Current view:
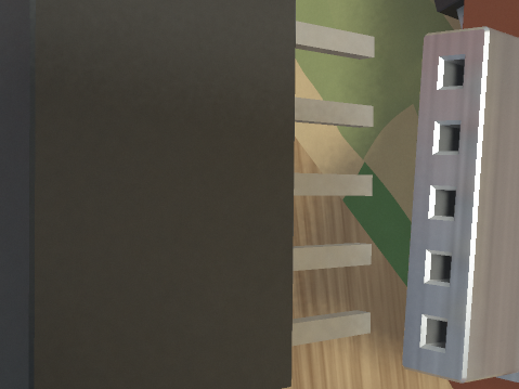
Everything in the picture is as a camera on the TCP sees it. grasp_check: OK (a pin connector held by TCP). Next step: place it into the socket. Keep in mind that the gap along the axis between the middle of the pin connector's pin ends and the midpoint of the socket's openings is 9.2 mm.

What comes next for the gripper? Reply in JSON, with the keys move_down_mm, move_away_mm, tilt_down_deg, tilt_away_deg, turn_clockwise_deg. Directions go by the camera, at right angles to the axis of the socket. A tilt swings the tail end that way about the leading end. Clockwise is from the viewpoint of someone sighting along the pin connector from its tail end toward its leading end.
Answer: {"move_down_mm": 1.4, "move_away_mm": -4.2, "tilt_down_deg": -3, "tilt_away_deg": -1, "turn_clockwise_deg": 1}
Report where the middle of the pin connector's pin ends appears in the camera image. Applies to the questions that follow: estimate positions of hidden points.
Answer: (365, 185)
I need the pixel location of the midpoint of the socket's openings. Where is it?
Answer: (442, 202)
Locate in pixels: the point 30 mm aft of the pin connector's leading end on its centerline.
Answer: (119, 181)
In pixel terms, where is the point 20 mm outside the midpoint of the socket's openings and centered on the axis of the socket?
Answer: (316, 194)
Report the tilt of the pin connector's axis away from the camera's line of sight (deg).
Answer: 47.2°
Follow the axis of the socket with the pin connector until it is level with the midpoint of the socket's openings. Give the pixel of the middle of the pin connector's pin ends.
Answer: (417, 189)
